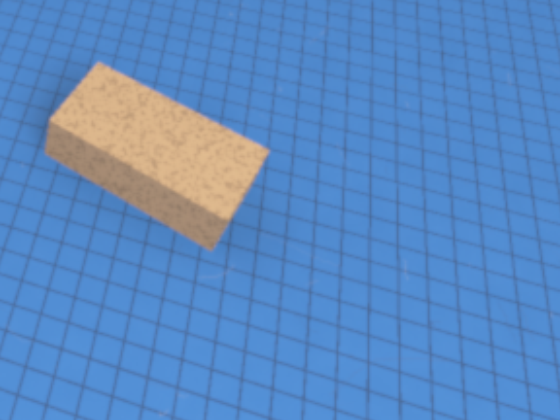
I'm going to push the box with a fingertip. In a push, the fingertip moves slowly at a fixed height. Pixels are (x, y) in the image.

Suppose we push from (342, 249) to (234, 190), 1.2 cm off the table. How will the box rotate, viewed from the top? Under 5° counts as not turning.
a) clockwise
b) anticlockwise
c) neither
c
